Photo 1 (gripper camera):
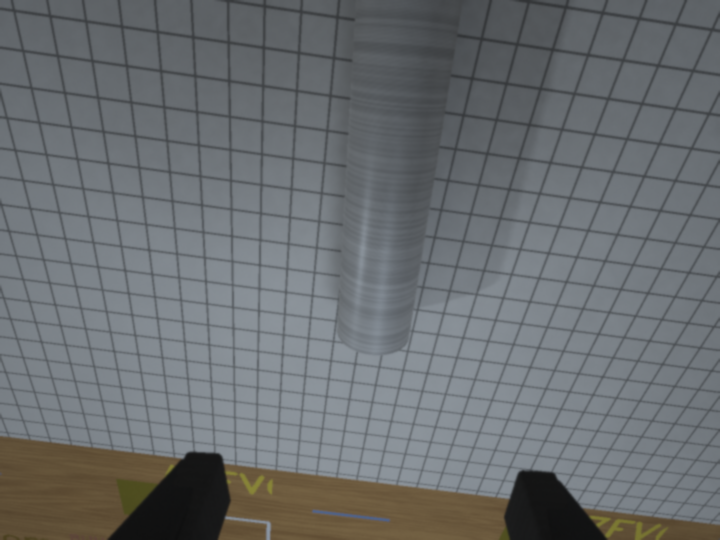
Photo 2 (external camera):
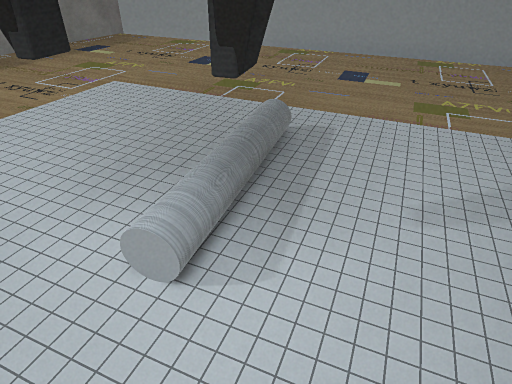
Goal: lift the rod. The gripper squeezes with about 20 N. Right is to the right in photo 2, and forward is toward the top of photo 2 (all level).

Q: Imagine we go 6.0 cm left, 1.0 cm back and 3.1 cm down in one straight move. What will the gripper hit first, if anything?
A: Nothing
